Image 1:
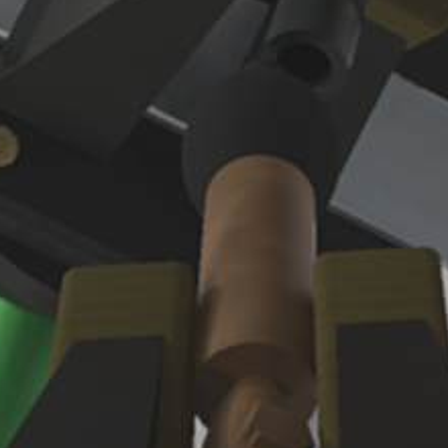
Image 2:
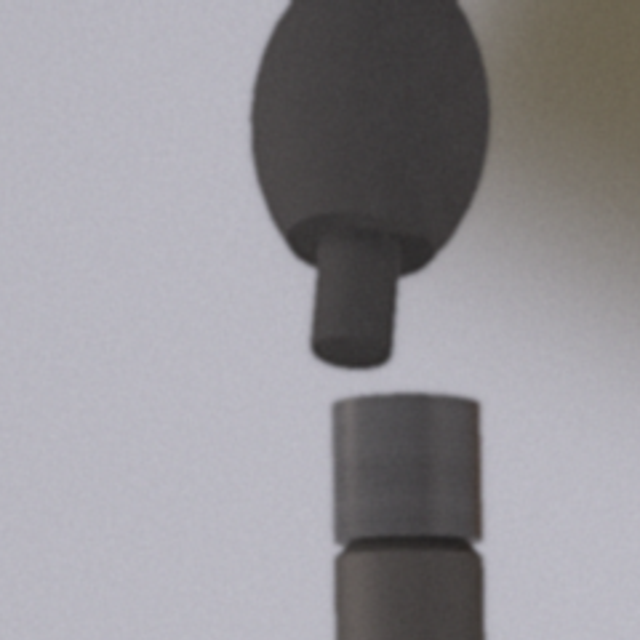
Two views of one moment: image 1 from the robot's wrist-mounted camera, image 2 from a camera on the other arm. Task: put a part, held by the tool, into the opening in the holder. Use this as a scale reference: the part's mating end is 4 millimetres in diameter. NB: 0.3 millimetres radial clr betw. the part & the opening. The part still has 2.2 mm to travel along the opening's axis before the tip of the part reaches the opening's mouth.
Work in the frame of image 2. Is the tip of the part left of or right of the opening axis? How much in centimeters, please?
left, 0.25 cm
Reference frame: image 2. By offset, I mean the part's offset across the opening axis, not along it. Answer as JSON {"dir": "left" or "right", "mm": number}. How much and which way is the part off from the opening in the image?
{"dir": "left", "mm": 2.5}
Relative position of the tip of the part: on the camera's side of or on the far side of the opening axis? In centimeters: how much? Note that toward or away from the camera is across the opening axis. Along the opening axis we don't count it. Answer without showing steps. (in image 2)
camera's side, 0.11 cm
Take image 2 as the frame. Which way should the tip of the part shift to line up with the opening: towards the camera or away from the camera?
away
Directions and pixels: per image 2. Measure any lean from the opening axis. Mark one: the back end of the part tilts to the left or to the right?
right
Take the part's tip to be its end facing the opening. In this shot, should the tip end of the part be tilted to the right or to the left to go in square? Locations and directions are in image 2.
It should be tilted to the right.
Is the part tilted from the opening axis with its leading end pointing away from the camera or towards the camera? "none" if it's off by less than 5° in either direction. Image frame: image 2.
towards
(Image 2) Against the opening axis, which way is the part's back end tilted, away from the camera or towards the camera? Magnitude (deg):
away, 14°
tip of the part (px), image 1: (264, 79)
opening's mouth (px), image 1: (303, 66)
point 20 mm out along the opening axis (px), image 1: (254, 230)
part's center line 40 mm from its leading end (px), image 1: (255, 376)
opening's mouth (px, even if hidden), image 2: (406, 404)
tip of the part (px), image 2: (351, 353)
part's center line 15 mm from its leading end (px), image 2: (375, 74)
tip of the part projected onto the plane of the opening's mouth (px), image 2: (351, 401)
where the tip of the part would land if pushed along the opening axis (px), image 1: (269, 63)
